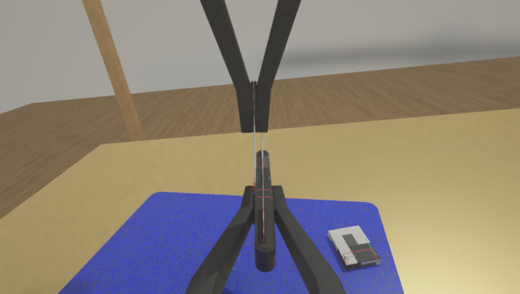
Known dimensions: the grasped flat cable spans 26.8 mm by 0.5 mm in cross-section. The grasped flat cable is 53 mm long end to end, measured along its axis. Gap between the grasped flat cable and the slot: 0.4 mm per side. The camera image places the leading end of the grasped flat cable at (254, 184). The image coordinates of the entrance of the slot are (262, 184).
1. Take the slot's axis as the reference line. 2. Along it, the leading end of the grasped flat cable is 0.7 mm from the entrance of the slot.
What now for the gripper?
Tilt the grasped flat cable's rear end 2° toward the viewer, pivoting on its tip. Shift the grasped flat cable 6 mm to the right. Then guide it straight in.

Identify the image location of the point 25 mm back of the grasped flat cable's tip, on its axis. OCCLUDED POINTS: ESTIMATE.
(254, 151)

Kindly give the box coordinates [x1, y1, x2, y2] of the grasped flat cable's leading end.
[253, 174, 255, 194]

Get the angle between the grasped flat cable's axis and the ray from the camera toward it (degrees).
58°

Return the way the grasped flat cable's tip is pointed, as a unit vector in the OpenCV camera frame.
[-0.01, 0.92, 0.40]

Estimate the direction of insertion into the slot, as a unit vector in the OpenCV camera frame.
[0.02, 0.90, 0.44]

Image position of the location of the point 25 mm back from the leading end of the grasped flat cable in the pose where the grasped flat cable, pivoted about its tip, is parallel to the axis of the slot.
(253, 152)

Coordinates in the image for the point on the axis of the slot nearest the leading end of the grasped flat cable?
(262, 184)

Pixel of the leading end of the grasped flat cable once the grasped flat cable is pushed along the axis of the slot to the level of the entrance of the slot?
(254, 184)
